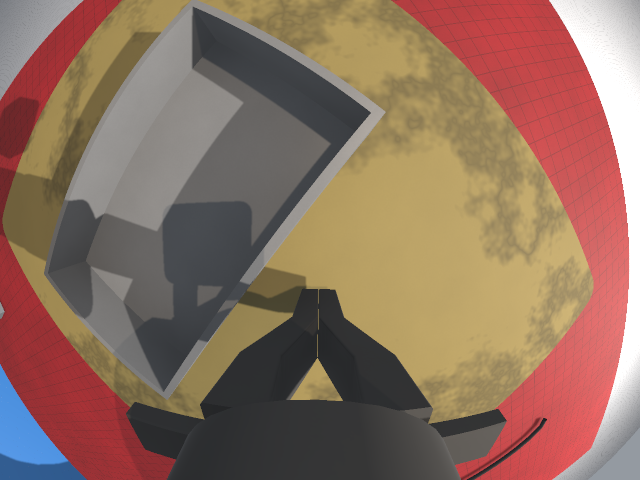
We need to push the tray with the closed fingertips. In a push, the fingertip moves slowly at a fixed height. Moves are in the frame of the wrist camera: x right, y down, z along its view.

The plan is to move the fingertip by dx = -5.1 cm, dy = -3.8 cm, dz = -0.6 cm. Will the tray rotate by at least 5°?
No

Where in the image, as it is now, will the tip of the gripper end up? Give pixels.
(216, 232)
